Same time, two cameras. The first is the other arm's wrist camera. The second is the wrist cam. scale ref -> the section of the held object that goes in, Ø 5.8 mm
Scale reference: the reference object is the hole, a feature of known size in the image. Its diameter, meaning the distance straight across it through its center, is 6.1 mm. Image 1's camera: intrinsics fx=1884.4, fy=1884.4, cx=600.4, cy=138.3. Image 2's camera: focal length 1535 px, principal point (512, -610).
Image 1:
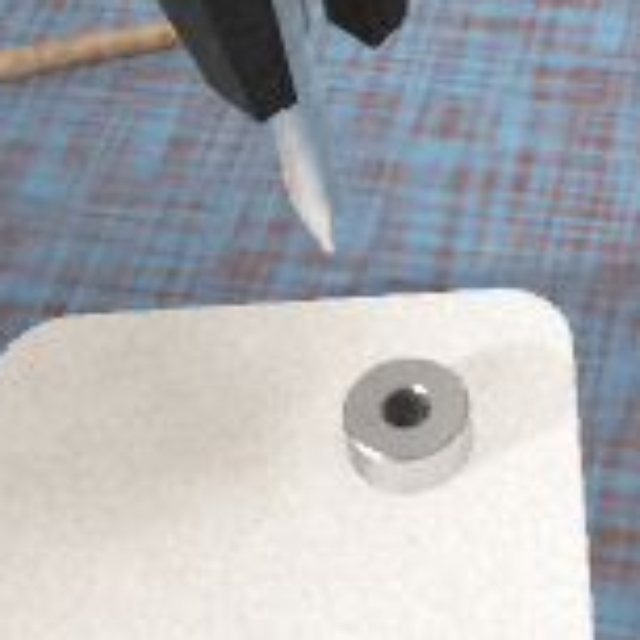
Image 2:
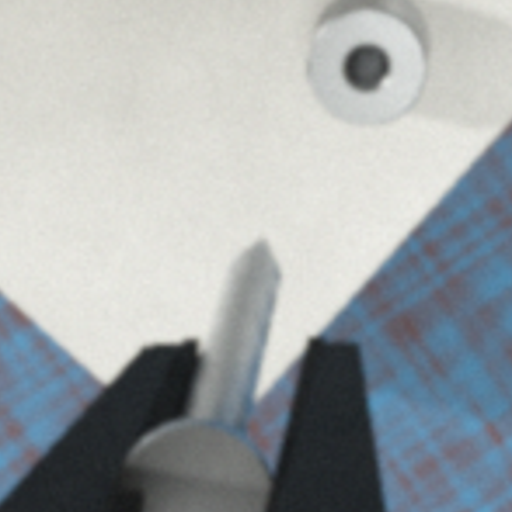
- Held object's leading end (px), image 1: (329, 251)
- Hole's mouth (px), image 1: (405, 406)
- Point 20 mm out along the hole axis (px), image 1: (390, 306)
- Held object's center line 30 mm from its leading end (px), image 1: (281, 34)
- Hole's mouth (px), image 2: (366, 68)
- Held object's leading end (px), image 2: (263, 240)
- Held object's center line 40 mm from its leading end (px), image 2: (206, 456)
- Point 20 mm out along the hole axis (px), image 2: (354, 139)
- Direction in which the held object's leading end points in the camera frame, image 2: [-0.04, 0.10, 0.99]
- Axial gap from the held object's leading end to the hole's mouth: 38.7 mm
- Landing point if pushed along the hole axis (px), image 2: (305, 83)
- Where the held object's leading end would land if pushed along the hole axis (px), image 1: (366, 454)

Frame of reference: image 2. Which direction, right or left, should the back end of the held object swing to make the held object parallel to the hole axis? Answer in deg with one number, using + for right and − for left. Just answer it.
0

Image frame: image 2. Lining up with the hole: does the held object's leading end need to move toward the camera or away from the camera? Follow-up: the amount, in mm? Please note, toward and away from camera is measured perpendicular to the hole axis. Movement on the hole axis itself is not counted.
Toward, 3.7 mm

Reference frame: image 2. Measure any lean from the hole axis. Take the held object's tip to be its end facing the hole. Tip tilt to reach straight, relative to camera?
6° toward the camera.

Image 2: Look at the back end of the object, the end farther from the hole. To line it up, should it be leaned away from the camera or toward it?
Away

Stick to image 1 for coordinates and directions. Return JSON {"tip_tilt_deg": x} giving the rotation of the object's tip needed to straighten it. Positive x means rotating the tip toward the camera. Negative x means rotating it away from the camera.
{"tip_tilt_deg": -5}
